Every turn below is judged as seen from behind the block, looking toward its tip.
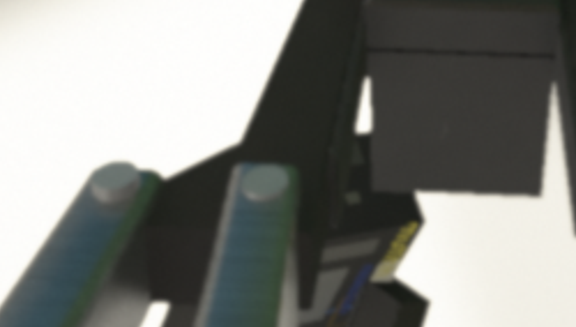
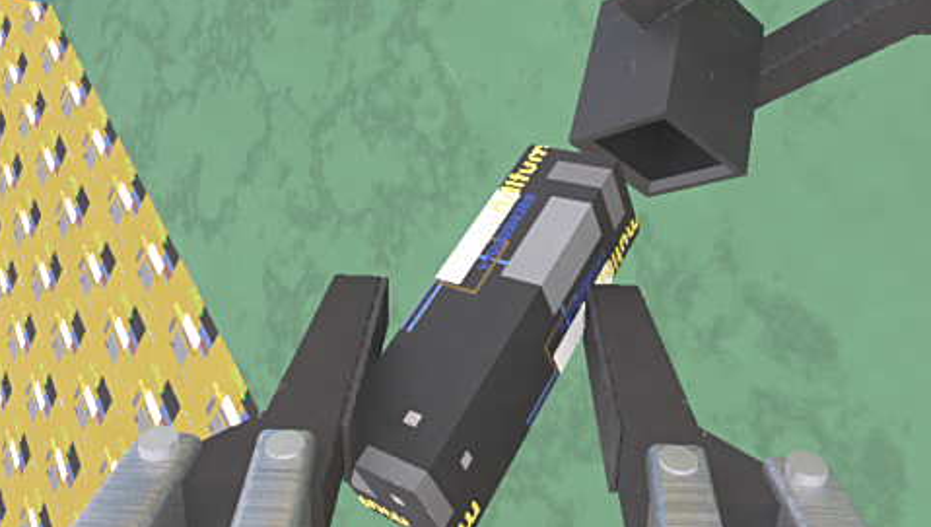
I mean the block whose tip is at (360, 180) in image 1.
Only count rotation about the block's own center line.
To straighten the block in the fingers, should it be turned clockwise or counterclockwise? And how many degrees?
clockwise, 21.8°
